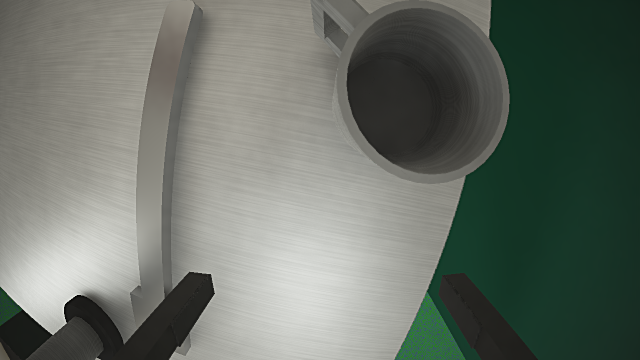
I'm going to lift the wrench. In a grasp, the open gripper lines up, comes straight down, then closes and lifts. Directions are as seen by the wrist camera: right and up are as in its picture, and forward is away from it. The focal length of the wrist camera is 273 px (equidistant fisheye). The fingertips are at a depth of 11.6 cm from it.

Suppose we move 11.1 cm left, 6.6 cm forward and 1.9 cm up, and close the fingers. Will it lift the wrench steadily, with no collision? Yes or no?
Yes

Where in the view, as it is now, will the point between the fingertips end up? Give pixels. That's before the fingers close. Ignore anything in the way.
[174, 221]

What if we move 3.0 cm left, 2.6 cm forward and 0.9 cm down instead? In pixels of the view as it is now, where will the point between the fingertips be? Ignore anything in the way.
[270, 286]

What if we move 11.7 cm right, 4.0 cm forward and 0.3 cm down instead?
[494, 256]

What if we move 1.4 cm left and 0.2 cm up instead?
[296, 287]

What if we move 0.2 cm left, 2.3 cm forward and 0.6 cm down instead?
[322, 284]

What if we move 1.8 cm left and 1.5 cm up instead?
[285, 259]

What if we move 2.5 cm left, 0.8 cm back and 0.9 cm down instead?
[268, 314]

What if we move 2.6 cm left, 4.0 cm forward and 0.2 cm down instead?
[281, 267]

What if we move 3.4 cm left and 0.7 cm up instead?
[251, 275]
